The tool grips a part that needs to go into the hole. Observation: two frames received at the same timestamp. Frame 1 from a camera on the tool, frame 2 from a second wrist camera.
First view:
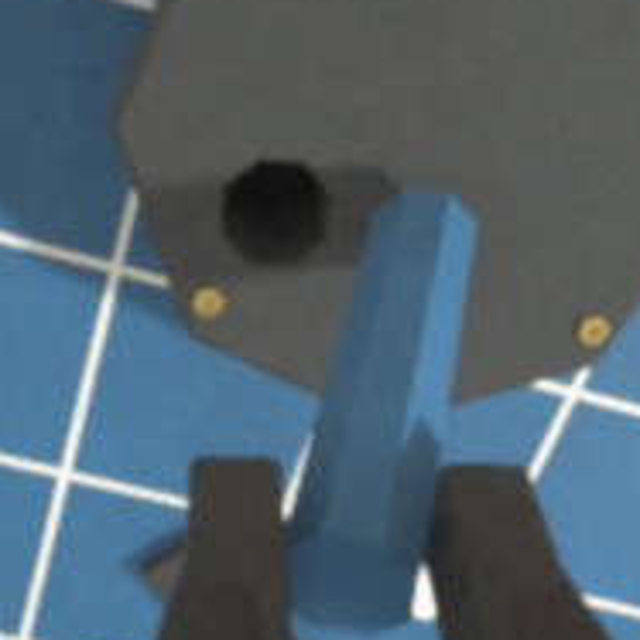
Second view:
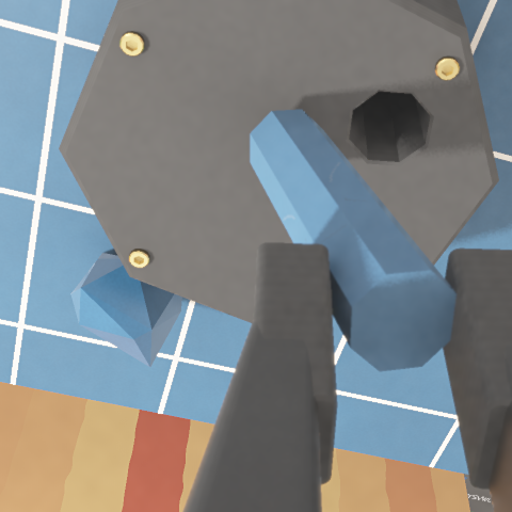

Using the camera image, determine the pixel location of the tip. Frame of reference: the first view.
x=422, y=235

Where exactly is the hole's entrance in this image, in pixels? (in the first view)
x=276, y=214

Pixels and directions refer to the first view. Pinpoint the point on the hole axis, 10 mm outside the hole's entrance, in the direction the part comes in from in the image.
x=278, y=235

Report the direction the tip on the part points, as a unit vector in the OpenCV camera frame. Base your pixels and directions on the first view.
[0.22, -0.68, 0.70]

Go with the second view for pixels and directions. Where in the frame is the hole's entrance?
x=389, y=129

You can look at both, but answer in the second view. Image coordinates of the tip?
x=286, y=146

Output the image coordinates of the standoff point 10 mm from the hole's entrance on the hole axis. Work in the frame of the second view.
x=393, y=151

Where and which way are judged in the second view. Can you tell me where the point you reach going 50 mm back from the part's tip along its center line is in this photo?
x=350, y=240

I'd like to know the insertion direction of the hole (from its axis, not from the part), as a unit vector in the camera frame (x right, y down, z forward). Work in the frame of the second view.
[0.00, -0.63, 0.78]

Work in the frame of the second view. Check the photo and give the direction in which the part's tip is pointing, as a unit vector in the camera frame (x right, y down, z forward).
[-0.23, -0.46, 0.86]

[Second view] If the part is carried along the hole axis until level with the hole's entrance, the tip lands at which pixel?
x=286, y=126

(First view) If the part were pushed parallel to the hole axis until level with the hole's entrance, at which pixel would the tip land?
x=415, y=217

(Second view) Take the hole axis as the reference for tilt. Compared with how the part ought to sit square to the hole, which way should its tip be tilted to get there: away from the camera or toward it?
Toward it

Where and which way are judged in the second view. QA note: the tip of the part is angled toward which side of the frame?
Left

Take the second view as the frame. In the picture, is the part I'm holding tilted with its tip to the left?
Yes

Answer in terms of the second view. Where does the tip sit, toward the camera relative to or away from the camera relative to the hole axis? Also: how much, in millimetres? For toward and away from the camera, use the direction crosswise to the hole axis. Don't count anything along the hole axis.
toward, 2.7 mm

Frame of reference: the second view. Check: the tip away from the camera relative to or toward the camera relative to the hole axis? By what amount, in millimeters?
toward, 2.7 mm

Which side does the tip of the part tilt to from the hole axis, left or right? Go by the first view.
right

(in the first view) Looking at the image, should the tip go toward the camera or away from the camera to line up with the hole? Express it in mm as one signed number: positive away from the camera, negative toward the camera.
-7.1
